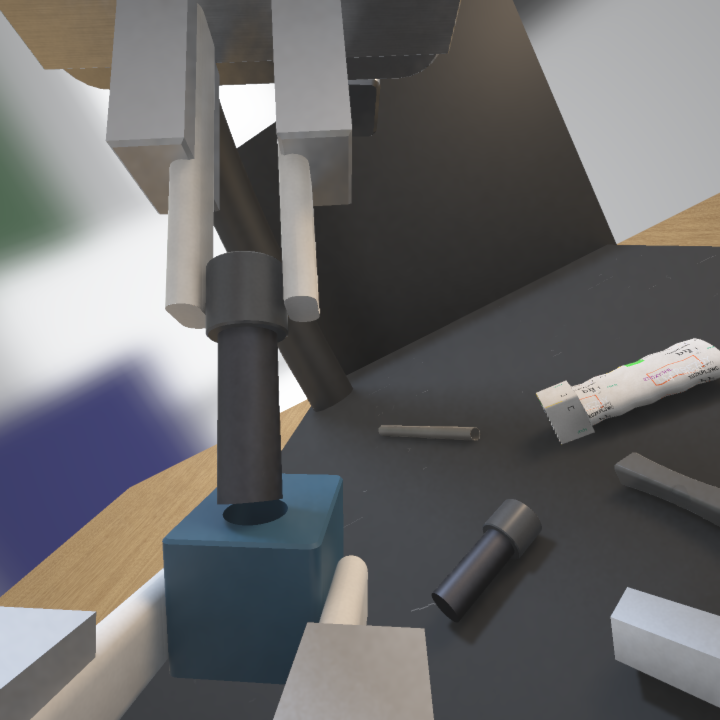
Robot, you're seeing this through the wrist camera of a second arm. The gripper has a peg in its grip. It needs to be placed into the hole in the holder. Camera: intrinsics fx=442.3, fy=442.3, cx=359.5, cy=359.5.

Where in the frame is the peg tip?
(250, 501)
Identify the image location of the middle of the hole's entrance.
(255, 510)
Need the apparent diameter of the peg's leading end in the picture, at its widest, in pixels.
66
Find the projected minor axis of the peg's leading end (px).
2
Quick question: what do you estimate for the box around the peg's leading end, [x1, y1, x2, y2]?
[217, 498, 282, 504]
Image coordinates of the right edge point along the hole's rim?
(287, 506)
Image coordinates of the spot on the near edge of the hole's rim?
(256, 524)
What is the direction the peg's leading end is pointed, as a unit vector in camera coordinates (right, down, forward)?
[0.08, 0.96, -0.25]
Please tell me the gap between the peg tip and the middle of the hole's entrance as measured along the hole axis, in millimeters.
3.2
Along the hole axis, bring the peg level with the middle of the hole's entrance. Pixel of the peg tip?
(251, 515)
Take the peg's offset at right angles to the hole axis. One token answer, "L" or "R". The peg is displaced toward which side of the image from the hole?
L
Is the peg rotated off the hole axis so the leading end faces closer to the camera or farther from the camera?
closer
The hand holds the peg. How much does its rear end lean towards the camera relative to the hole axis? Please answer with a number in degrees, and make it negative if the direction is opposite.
-20.8
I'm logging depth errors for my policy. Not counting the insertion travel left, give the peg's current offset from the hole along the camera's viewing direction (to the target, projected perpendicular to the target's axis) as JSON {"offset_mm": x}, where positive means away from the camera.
{"offset_mm": -2.3}
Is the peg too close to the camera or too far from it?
Too close
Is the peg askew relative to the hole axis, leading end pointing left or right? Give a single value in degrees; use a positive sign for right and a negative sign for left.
-0.9
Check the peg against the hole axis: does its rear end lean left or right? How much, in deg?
0.9° right
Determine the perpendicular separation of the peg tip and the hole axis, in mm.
2.5
